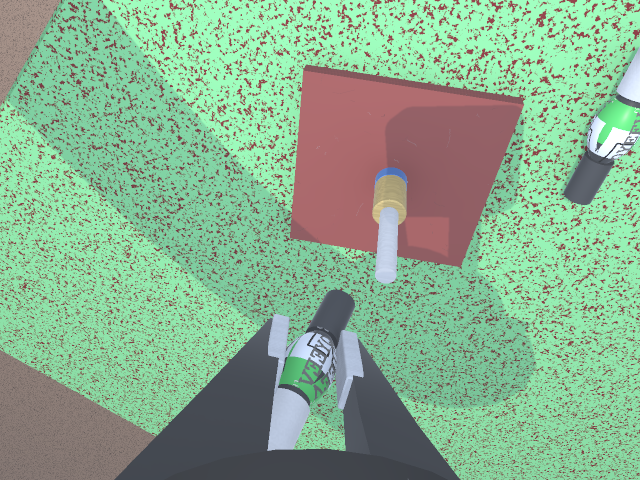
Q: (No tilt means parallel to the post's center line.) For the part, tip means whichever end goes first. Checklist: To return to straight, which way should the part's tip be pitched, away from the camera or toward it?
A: The tip should be pitched 3° toward the camera.
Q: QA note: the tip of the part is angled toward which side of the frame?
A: Right
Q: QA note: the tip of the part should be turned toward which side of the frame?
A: Left
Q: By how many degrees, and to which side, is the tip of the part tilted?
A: 13° to the right
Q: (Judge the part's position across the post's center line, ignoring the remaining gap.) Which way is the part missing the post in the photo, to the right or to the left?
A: It's missing it to the left.
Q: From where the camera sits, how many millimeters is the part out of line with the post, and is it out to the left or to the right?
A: 16.7 mm, to the left
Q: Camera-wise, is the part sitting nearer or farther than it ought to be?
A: farther
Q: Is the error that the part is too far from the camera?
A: Yes
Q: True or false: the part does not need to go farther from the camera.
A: True
